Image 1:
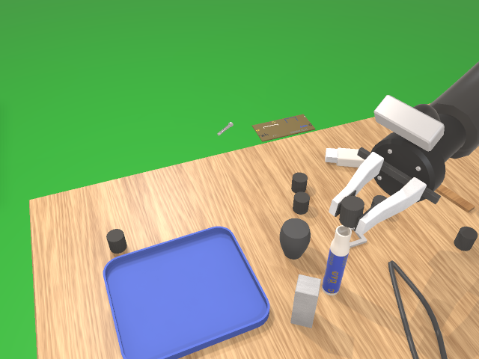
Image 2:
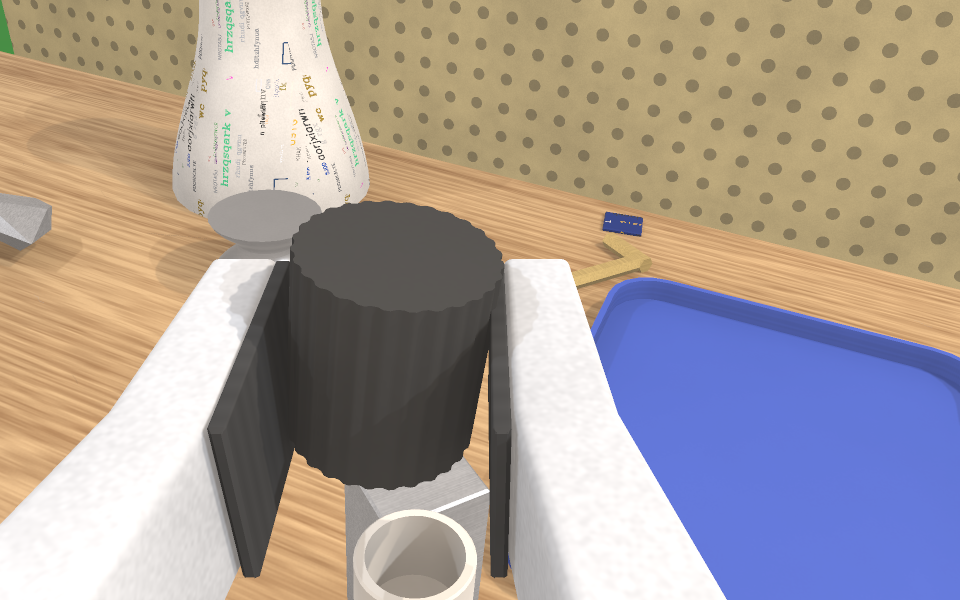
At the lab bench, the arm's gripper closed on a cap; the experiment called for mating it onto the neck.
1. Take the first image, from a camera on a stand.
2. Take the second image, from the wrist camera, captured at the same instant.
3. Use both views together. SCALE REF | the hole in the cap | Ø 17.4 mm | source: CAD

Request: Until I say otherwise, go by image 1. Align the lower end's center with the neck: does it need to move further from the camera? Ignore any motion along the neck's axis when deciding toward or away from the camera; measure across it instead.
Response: yes
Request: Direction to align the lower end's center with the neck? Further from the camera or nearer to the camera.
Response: further
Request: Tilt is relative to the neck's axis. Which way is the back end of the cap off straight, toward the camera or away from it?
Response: Away from the camera, by 2°.
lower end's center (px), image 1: [350, 220]
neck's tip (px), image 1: [343, 230]
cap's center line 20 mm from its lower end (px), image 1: [352, 205]
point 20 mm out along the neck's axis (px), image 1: [347, 217]
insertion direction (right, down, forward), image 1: [0.00, 0.73, 0.68]
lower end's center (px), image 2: [380, 420]
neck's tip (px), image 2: [415, 555]
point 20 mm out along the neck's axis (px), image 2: [420, 441]
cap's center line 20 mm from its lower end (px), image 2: [396, 276]
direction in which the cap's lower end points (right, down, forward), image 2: [-0.15, 0.82, 0.55]
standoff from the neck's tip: 2.13 cm
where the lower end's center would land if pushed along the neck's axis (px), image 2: [379, 542]
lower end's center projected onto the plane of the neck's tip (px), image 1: [346, 234]
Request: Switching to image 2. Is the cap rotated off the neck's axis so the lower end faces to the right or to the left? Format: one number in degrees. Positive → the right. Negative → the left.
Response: -4
